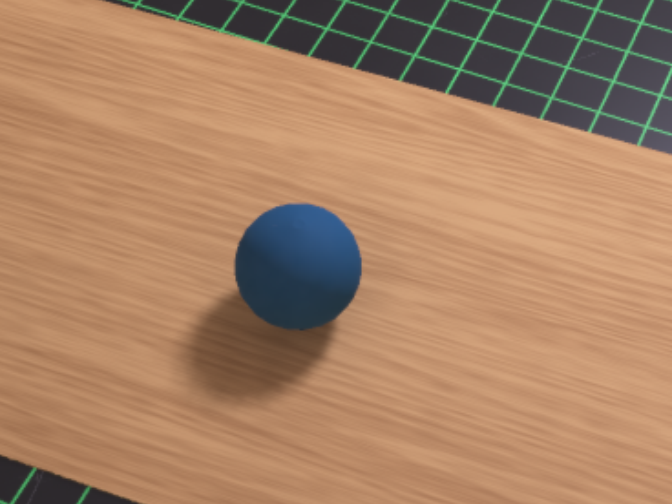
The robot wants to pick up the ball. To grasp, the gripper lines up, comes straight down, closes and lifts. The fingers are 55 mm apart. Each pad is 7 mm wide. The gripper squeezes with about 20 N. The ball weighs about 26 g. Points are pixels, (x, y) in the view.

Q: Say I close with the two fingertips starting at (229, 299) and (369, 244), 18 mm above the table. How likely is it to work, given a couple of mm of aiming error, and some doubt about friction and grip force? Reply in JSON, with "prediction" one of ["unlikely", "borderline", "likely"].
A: {"prediction": "likely"}
